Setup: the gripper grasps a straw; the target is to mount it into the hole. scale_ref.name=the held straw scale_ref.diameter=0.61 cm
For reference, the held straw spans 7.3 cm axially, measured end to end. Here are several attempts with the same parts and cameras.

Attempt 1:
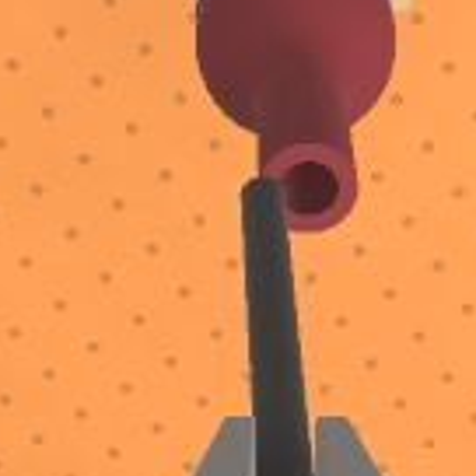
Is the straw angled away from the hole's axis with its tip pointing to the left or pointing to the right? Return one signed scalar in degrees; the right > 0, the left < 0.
-1

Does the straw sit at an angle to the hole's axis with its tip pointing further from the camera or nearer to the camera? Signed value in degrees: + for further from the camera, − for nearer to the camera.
-2
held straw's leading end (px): (262, 195)

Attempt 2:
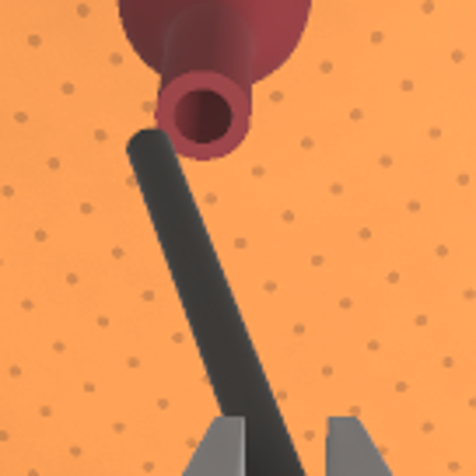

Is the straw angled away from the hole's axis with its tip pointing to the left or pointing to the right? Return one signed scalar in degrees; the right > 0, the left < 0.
-17

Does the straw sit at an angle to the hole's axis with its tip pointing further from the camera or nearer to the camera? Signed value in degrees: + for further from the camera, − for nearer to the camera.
-10
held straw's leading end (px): (148, 146)
